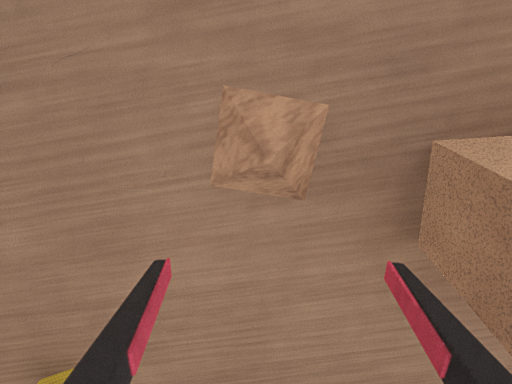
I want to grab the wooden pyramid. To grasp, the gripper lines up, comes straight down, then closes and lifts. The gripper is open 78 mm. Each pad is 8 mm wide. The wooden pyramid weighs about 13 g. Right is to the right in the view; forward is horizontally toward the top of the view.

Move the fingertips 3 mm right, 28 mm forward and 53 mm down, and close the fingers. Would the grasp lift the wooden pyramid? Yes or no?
No
